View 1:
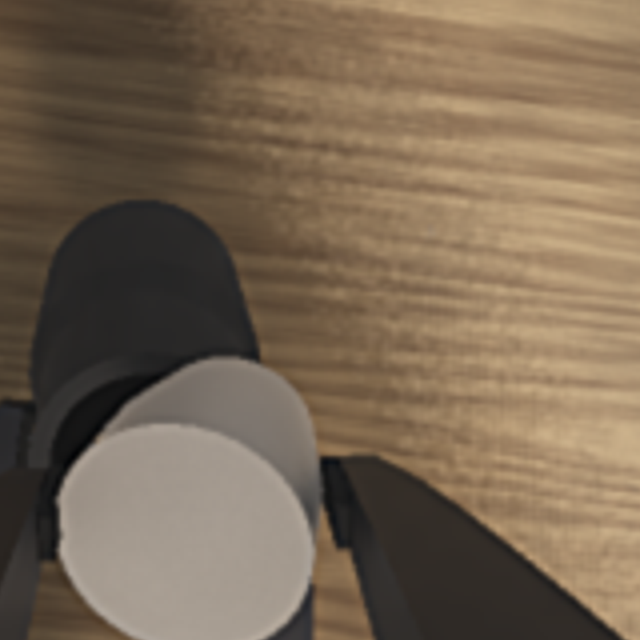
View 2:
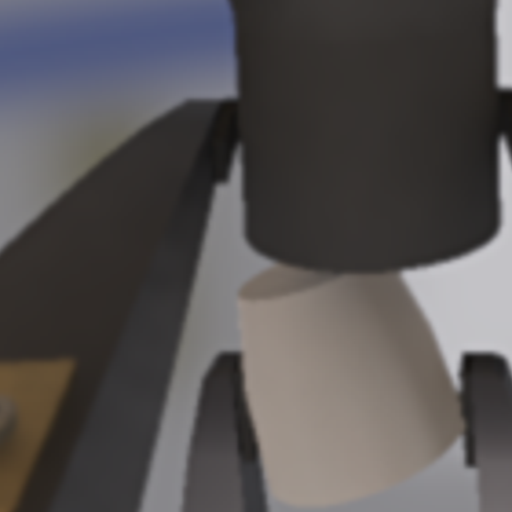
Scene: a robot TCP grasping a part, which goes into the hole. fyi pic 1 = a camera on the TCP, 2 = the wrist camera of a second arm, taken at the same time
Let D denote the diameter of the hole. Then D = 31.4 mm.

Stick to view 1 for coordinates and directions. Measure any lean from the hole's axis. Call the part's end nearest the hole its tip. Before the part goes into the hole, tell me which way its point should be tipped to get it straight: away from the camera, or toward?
Away
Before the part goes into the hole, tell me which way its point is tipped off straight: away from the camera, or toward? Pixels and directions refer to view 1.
Toward
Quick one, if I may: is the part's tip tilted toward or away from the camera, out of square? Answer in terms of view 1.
Toward
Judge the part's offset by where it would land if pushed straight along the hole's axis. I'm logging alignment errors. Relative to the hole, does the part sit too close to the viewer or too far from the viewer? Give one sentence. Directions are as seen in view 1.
It sits too close to the viewer.
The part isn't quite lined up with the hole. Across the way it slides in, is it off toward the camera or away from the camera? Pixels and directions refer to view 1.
toward
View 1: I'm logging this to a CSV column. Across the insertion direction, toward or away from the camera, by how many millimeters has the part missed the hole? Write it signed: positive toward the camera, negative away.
8.8
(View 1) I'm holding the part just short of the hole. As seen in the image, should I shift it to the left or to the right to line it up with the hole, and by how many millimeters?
To the left, 12.9 mm
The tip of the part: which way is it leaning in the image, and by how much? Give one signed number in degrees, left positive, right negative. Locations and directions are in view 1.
-16.9°
